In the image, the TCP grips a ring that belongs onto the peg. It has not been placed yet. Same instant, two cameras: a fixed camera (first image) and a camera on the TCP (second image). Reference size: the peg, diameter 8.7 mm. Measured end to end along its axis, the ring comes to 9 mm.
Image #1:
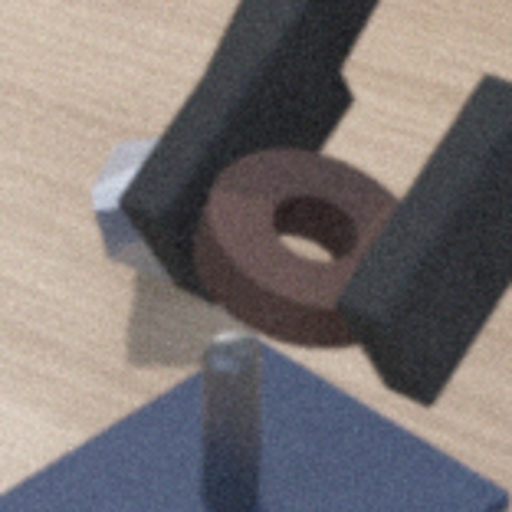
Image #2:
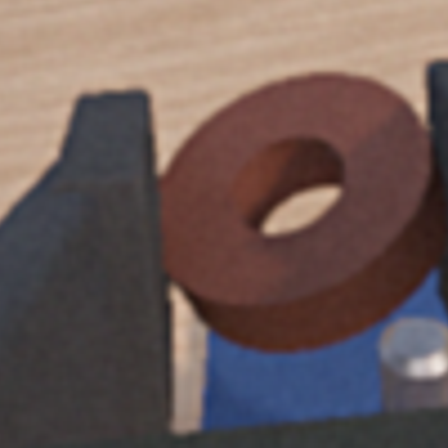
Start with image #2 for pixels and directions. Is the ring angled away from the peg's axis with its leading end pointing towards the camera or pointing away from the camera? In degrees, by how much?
Away, 5 degrees
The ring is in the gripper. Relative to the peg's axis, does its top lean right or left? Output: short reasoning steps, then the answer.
Leading end at (314, 235)
10 mm back along its center line: (282, 174)
If it were straight, that would be at (311, 165)
The difference has a component of 29.4 px left
At about 10.05 px/mm, that's 29.4 / 10.05 = 2.9 mm
Its top leans asin(2.9 / 10) = 17° that way, so its leading end points right
So: Left
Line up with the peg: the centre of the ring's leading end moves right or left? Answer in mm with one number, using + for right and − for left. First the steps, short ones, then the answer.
Leading end at (314, 235), peg at (418, 338)
Gap along the axis ≈ 18.8 mm
Pushed straight on, it lands at (320, 352)
Its miss has a component of 98.3 px left
Scale that way ≈ 8.99 px/mm
Offset = 98.3 / 8.99 = 10.9 mm
So: +10.9
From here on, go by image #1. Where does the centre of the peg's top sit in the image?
(231, 346)
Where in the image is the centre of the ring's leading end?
(297, 269)
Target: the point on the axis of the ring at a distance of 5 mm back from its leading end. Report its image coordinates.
(307, 245)
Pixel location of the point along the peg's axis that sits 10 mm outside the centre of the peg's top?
(231, 291)
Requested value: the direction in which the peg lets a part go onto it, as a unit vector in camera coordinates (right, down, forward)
[0.06, 0.80, 0.60]
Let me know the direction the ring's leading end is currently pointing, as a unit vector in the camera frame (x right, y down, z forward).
[-0.19, 0.67, 0.72]
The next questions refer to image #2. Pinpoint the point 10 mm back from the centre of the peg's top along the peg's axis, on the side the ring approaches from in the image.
(419, 278)
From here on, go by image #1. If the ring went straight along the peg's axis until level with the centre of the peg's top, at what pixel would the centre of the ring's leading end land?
(295, 374)
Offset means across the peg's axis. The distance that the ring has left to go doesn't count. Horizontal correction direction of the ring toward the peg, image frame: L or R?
L
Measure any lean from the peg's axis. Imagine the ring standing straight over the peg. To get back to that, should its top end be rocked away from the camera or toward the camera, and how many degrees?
Away from the camera, 9 degrees.
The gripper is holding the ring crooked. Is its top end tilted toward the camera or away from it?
toward
